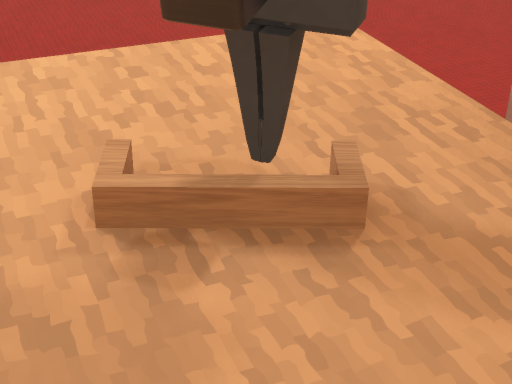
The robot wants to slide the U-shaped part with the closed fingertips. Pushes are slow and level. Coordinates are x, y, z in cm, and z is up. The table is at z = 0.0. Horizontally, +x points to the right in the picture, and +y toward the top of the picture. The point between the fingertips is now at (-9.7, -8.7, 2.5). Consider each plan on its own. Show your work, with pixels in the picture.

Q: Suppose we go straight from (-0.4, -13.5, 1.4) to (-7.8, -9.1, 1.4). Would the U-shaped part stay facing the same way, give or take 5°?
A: Center of mass: (231, 191)
Path: (416, 214) to (293, 177)
Looking along the push, its line passes 3.9 cm right of the center of mass.
Pushing on the right turns it counterclockwise.
Answer: No.

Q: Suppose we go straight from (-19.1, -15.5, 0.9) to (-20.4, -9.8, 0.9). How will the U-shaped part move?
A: Center of mass: (231, 191)
Path: (104, 235) to (99, 187)
Looking along the push, its line passes 8.1 cm left of the center of mass.
Pushing on the left turns it clockwise.
Answer: It slides, and turns clockwise by about 15° (seen from above).
